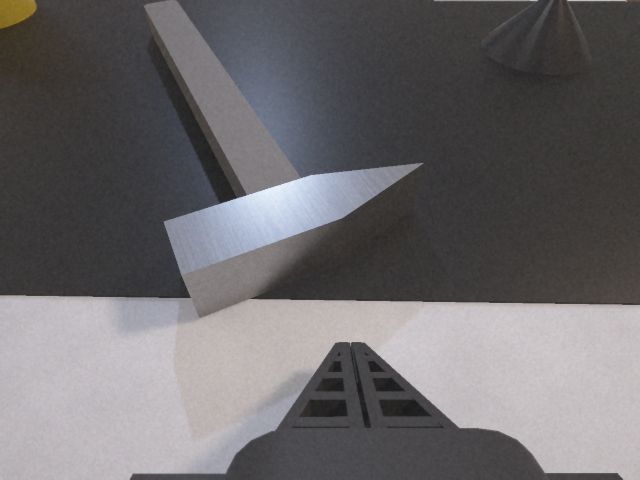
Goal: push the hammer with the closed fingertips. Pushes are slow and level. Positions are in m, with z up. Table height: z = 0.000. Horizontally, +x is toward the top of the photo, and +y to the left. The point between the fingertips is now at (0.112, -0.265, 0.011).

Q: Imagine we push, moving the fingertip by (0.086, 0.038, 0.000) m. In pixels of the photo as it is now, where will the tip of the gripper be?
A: (261, 184)

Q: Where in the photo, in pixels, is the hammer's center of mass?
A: (272, 206)

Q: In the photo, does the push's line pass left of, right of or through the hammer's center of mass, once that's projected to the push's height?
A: Through it

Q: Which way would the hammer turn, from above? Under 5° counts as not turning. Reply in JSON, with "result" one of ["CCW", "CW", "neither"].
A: {"result": "neither"}
